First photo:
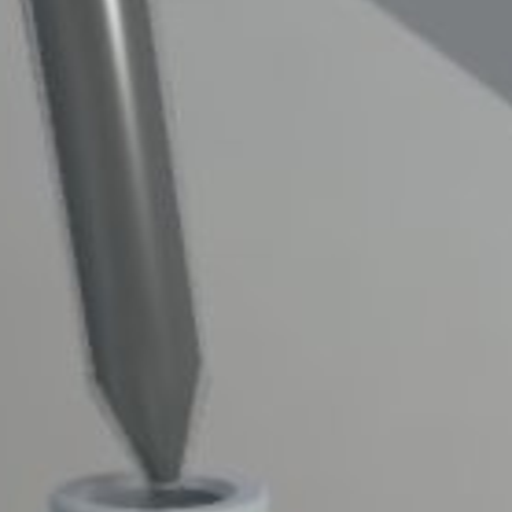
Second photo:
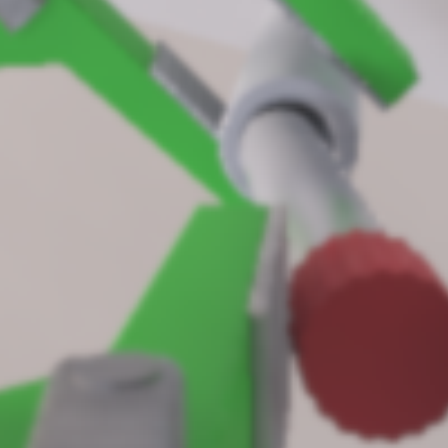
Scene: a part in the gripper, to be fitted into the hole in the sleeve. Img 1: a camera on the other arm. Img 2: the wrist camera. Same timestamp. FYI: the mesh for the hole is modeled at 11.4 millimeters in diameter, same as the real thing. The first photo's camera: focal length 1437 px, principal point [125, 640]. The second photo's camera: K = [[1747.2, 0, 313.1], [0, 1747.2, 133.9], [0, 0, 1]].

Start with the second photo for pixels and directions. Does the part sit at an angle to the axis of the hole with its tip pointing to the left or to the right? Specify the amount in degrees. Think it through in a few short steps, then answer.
Tip at [274, 139]
50 mm back along its center line: [312, 212]
If it were straight, that would be at [248, 251]
The difference has a component of 63.6 px to the right
At about 10.01 px/mm, that's 63.6 / 10.01 = 6.4 mm
Its tail end leans asin(6.4 / 50) = 7° that way, so its tip points to the left
Final answer: 7 deg left
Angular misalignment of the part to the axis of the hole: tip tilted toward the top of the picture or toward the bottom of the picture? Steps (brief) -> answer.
Tip at [274, 139]
50 mm back along its center line: [312, 212]
If it were straight, that would be at [248, 251]
The difference has a component of 37.2 px toward the top of the picture
At about 9.65 px/mm, that's 37.2 / 9.65 = 3.9 mm
Its tail end leans asin(3.9 / 50) = 4° that way, so its tip points toward the bottom of the picture
Final answer: Down
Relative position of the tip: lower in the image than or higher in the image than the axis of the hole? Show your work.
Tip at [274, 139], hole at [289, 145]
Gap along the axis ≈ 0.3 mm
Pushed straight in, it lands at [274, 139]
Its miss has a component of 5.7 px toward the top of the picture
Scale that way ≈ 7.61 px/mm
Offset = 5.7 / 7.61 = 0.7 mm
Final answer: Higher
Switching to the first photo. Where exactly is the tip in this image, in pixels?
[167, 491]
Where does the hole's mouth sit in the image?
[157, 491]
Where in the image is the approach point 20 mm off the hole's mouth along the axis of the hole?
[153, 238]
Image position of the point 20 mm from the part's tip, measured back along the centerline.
[127, 237]
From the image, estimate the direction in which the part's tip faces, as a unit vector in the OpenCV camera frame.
[0.16, 0.95, 0.28]
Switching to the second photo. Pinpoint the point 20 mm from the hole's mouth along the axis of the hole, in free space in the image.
[281, 183]
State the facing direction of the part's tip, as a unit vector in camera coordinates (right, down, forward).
[-0.10, -0.14, 0.98]
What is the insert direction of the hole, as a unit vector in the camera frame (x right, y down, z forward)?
[0.03, -0.22, 0.98]
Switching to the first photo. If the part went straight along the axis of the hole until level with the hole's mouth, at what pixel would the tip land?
[167, 495]
